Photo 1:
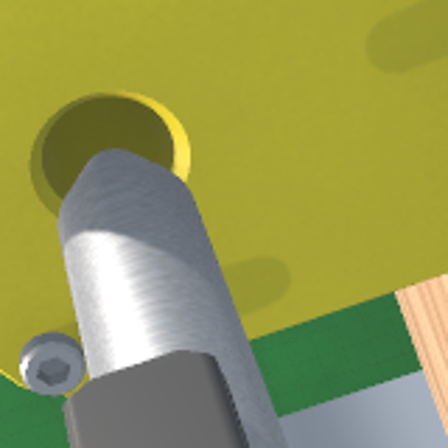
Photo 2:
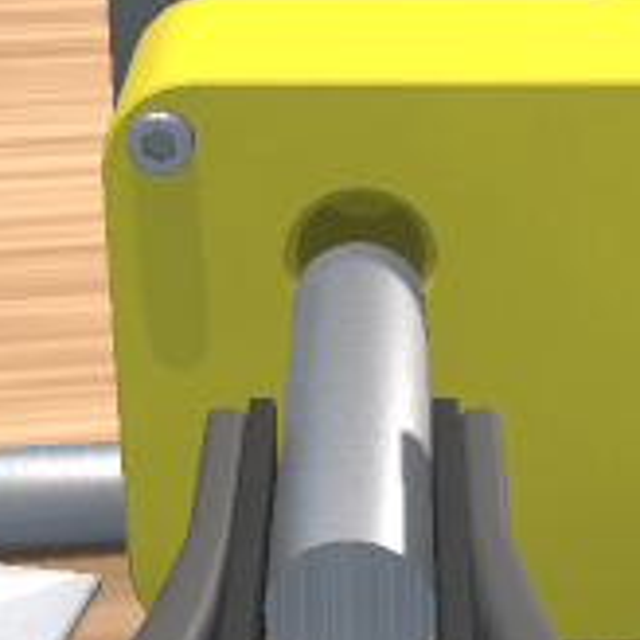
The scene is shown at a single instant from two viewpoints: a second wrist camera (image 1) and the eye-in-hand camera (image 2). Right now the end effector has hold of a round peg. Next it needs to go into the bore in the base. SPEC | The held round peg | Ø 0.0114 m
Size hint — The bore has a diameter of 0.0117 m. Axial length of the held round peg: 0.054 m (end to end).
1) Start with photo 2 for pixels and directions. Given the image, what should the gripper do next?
It's lined up and straight, so slide it straight in.
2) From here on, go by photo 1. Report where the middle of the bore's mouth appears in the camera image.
[110, 162]
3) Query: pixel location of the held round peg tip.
[114, 176]
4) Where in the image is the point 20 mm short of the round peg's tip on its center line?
[157, 323]
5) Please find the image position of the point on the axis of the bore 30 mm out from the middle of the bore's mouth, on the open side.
[179, 395]
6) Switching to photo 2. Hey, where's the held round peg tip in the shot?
[360, 270]
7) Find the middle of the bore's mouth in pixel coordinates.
[360, 260]
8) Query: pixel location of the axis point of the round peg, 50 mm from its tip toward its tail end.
[351, 578]
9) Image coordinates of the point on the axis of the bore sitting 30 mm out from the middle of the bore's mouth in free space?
[356, 420]
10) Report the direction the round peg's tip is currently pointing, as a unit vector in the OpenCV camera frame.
[-0.01, -0.44, 0.90]
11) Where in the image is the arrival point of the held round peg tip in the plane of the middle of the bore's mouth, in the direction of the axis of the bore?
[360, 260]
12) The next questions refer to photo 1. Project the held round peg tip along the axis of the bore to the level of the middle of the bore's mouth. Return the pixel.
[110, 162]
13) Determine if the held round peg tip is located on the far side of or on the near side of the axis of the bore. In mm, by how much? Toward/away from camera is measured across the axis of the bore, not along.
0 mm
